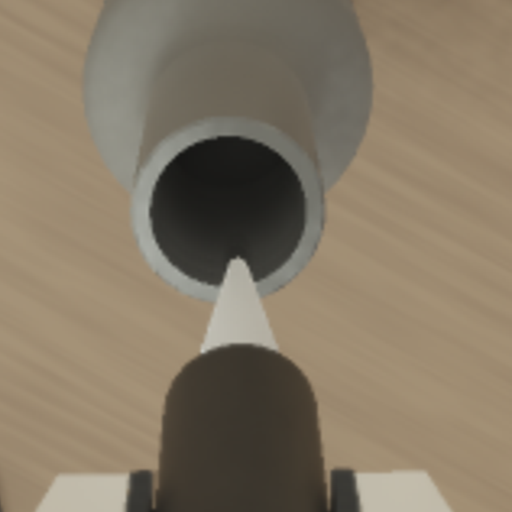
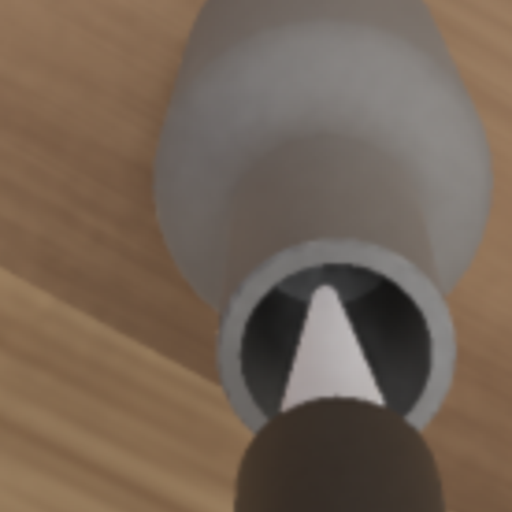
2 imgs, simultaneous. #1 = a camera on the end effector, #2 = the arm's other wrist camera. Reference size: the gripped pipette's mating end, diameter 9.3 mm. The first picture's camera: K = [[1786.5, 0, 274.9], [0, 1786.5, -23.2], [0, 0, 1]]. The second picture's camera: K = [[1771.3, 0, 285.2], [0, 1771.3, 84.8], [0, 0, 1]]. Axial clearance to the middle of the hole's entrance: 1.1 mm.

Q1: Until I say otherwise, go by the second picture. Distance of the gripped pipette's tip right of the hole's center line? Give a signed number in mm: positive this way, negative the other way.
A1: -0.6
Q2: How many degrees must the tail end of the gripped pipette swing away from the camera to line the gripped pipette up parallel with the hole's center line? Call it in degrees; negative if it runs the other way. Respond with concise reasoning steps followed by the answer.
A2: If it were straight, the gripped pipette would be seen about 19° from end-on
It's seen about 19° from end-on
Its tail end leans 19 - 19 = 0°
Final answer: 0
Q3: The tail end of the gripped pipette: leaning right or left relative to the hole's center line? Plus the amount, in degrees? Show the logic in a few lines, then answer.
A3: Tip at (324, 297)
30 mm back along its center line: (335, 450)
If it were straight, that would be at (335, 450)
The difference has a component of 0.0 px left
At about 15.55 px/mm, that's 0.0 / 15.55 = 0.0 mm
Its tail end leans asin(0.0 / 30) = 0° that way
Final answer: 0°
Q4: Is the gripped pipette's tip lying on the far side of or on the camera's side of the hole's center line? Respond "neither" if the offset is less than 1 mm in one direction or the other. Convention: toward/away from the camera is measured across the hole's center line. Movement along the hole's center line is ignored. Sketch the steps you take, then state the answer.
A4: The second picture: tip at (324, 297), hole at (336, 355)
The first picture: tip at (238, 266), hole at (228, 212)
Let g be the gap along the axis, d the offset away from the second picture's camera, and s the offset to the right in the second picture
s ≈ -0.6 mm
In the second picture it looks -4.7 mm out along the axis: 0.36 g + 0.93 d + 0.01 s = -4.7
In the first picture it looks 5.5 mm out along the axis: 0.3 g - 0.95 d + 0.07 s = 5.5
Solving: g = 1.1 mm, d = -5.5 mm
Final answer: camera's side
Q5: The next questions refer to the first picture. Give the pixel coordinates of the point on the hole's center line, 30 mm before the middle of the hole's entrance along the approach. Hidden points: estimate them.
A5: (228, 320)
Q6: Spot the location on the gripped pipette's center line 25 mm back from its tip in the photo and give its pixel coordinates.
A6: (239, 362)
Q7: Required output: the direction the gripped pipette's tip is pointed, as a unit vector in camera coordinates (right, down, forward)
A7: [-0.03, -0.17, 0.98]
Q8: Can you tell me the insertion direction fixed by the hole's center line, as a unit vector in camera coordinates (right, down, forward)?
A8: [-0.03, -0.17, 0.98]
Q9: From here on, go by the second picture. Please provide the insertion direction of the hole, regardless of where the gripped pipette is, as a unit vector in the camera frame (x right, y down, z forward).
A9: [0.00, -0.21, 0.98]
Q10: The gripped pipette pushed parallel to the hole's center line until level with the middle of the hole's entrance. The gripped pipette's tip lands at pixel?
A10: (324, 292)
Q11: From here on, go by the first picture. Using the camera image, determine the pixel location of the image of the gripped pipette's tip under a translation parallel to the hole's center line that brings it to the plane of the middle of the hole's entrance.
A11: (237, 263)
